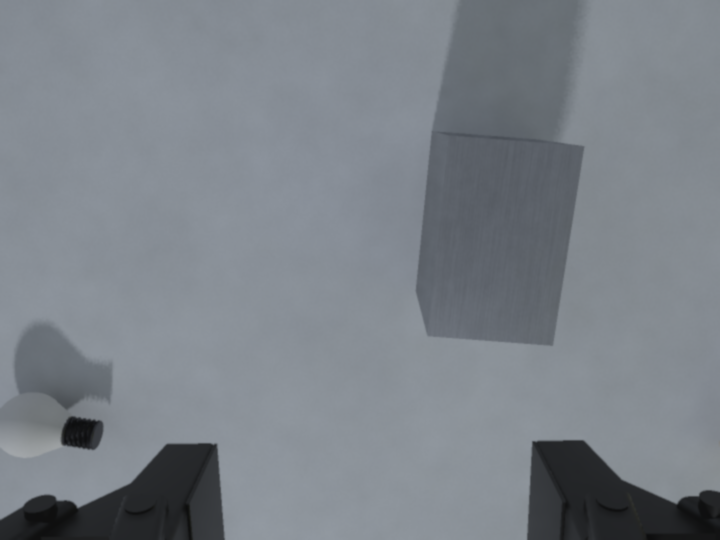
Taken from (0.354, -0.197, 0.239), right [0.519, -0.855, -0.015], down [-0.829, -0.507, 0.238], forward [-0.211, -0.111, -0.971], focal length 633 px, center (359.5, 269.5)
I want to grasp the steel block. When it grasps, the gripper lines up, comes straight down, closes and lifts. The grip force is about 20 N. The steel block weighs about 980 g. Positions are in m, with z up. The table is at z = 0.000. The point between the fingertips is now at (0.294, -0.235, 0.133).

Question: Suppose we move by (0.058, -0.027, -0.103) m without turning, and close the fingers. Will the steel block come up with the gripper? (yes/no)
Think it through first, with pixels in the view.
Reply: Open fingertips: (445, 225) and (620, 222)
Their height above the table: 0.030 m
Way in: a finger hits the steel block at (452, 275).
Answer: no

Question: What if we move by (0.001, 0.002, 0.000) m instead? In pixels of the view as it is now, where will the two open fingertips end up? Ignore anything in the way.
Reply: (216, 494) and (523, 492)

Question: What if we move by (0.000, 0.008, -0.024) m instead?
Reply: (216, 420) and (473, 418)

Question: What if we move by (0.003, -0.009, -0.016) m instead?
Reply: (283, 465) and (553, 463)

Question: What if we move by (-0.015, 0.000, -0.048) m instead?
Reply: (236, 435) and (453, 433)

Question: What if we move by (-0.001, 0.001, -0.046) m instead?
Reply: (257, 398) and (480, 396)
